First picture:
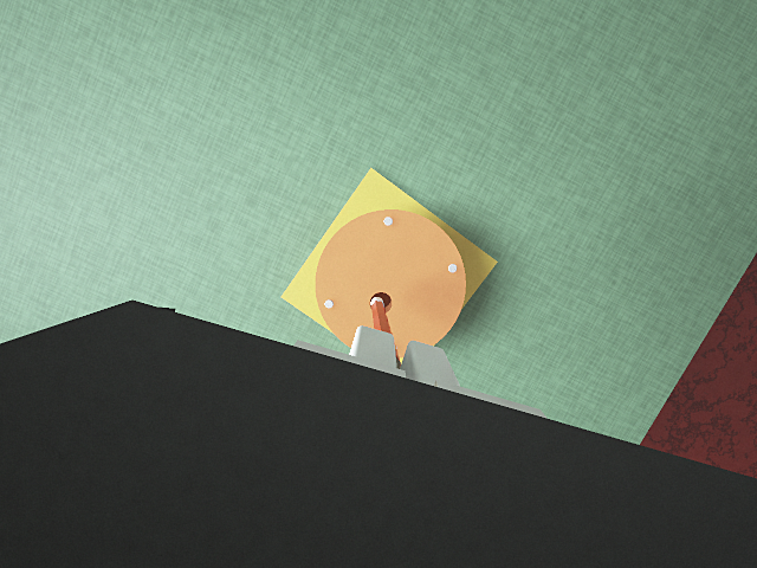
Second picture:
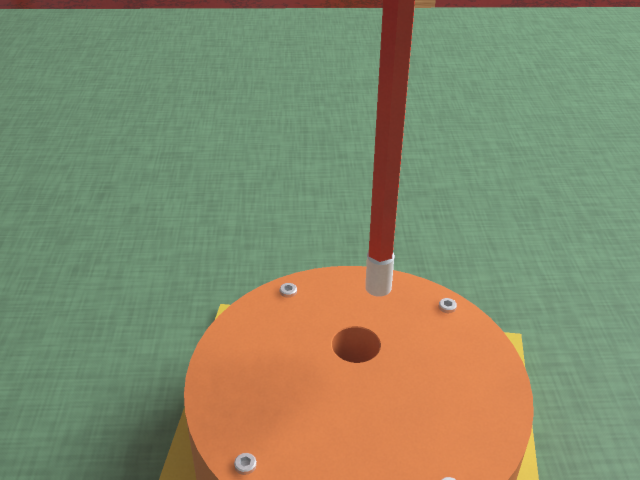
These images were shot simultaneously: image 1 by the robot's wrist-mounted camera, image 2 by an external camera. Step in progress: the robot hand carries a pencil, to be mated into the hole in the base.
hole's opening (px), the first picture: (381, 303)
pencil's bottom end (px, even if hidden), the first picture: (377, 302)
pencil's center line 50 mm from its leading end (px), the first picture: (380, 318)
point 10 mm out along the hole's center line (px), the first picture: (381, 306)
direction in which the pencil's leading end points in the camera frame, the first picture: [-0.05, -0.11, 0.99]
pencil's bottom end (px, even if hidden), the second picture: (378, 289)
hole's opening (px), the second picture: (355, 344)
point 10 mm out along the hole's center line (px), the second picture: (357, 321)
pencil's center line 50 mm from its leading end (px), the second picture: (389, 140)
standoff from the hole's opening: 25.9 mm
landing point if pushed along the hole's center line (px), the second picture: (373, 352)
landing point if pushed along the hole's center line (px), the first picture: (376, 295)
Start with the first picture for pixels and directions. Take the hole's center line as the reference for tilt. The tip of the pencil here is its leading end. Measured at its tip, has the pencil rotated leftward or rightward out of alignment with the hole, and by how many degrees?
Leftward, 2°
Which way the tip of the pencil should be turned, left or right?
It should be turned to the right.
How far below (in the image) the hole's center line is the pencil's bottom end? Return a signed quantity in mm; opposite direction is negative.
-5.4
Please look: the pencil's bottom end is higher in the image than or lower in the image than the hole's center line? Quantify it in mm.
higher, 5.4 mm
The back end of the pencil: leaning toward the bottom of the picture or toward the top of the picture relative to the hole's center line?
up
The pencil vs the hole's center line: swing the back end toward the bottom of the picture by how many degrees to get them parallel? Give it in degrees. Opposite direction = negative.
2
